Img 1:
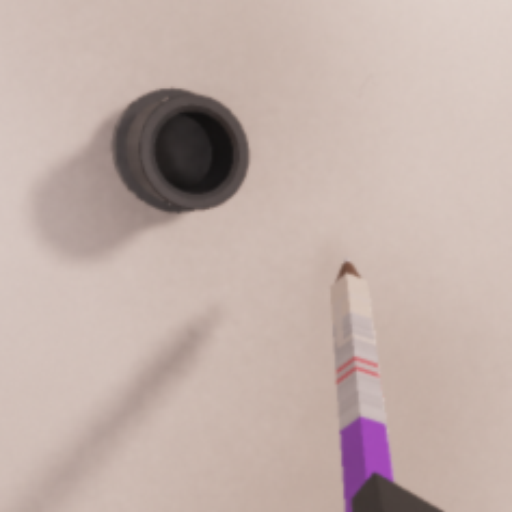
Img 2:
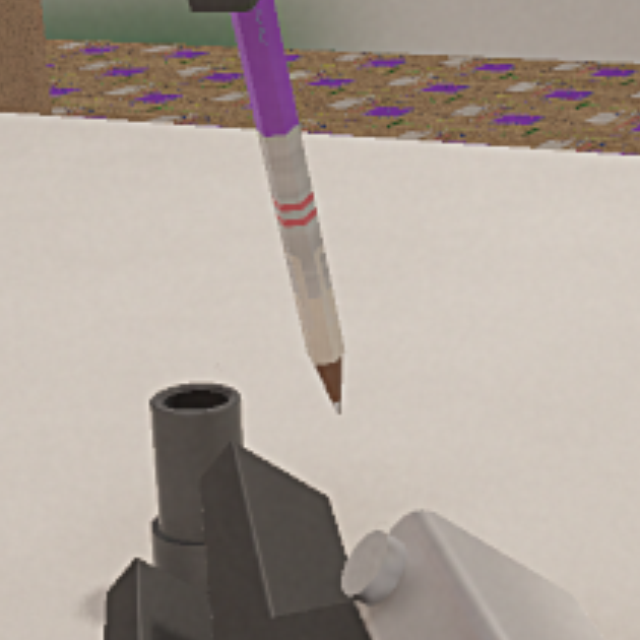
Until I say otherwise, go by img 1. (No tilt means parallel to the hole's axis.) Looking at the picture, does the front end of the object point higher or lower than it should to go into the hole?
higher
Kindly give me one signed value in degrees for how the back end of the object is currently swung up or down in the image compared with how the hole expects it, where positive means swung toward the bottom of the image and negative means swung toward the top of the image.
+17°
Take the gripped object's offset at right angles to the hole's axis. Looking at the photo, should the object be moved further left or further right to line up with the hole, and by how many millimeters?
Further left, 26.9 mm
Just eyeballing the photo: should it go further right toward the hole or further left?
It should go further left.
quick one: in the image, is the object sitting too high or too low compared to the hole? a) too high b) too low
b
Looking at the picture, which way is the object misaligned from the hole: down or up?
Down
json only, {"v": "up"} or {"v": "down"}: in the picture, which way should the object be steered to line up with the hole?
{"v": "up"}
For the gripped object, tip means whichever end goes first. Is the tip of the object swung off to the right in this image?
Yes.
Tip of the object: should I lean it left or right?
Left.
